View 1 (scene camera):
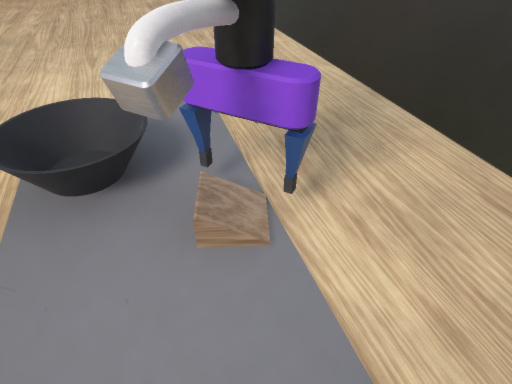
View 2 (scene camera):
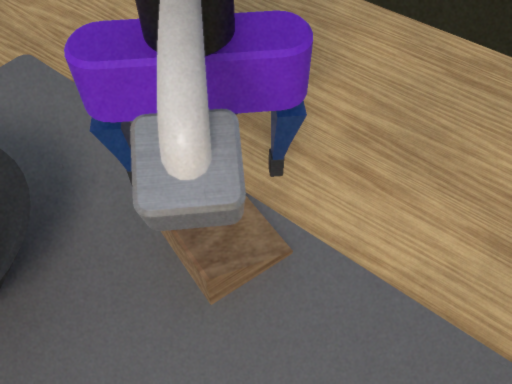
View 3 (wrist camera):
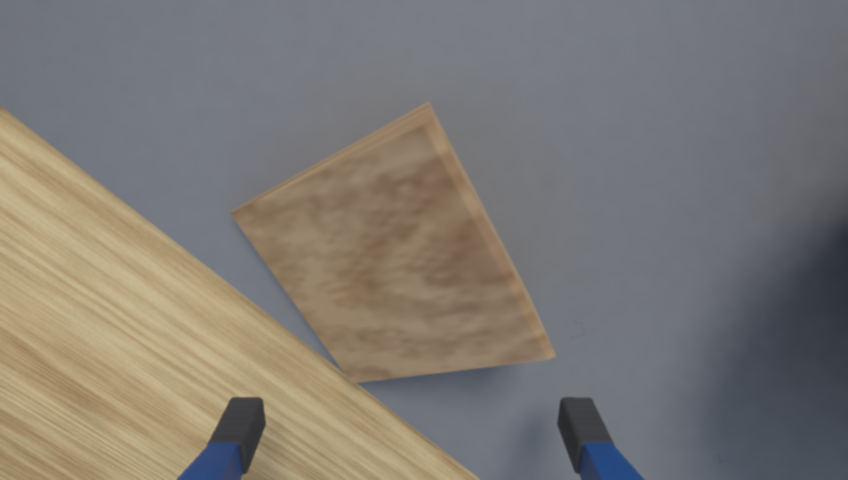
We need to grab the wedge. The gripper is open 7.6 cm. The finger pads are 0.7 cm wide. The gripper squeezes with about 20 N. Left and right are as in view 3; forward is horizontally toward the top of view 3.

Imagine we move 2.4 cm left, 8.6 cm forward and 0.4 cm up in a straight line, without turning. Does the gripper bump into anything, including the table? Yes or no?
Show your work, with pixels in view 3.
Path of the gripper's tip: (412, 411) to (283, 63)
Height above the table: 2.1 cm to 2.5 cm
After 2.1 cm, a finger hits the wedge at (546, 336).
Answer: Yes
